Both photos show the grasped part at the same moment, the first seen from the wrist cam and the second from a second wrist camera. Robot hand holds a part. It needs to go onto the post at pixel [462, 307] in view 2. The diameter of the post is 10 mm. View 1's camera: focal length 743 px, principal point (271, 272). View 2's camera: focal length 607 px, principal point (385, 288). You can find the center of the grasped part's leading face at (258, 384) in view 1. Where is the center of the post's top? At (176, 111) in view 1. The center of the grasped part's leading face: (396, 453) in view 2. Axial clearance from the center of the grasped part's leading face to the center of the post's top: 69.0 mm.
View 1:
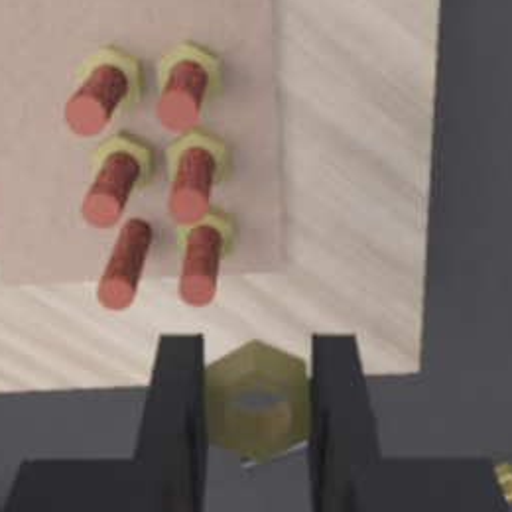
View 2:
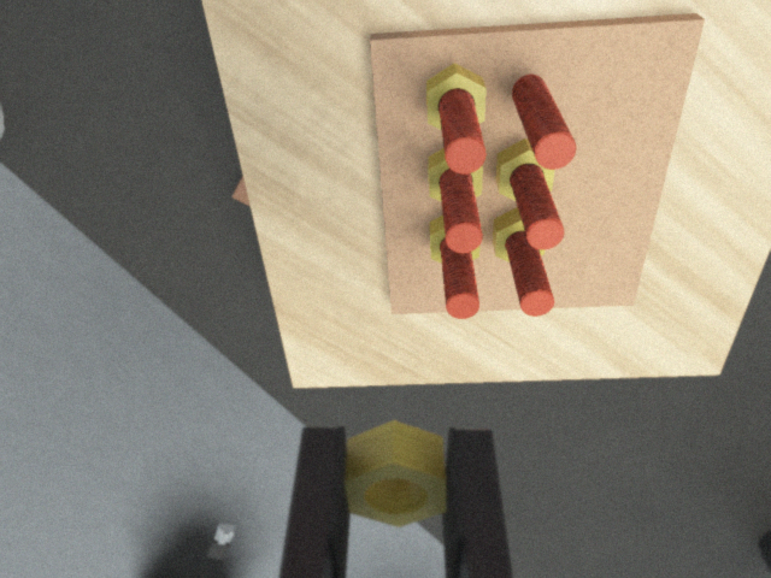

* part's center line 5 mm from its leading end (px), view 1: (258, 403)
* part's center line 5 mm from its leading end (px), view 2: (396, 478)
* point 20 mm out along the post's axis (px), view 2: (469, 357)
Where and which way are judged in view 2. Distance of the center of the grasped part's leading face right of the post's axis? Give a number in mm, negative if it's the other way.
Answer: -16
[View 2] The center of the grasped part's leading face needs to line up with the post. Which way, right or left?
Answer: right
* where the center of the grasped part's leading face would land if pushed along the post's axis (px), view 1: (259, 214)
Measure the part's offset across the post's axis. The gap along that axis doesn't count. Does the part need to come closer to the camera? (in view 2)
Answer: No.
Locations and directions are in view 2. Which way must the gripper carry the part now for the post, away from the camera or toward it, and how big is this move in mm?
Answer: Away from the camera, 27 mm.
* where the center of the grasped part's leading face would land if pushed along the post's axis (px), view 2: (397, 232)
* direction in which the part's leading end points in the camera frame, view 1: [-0.02, -0.47, 0.88]
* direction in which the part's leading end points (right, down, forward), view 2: [0.02, -0.63, 0.78]
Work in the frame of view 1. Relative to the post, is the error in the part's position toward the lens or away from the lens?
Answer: Away from the lens
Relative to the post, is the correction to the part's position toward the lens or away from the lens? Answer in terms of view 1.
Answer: Toward the lens
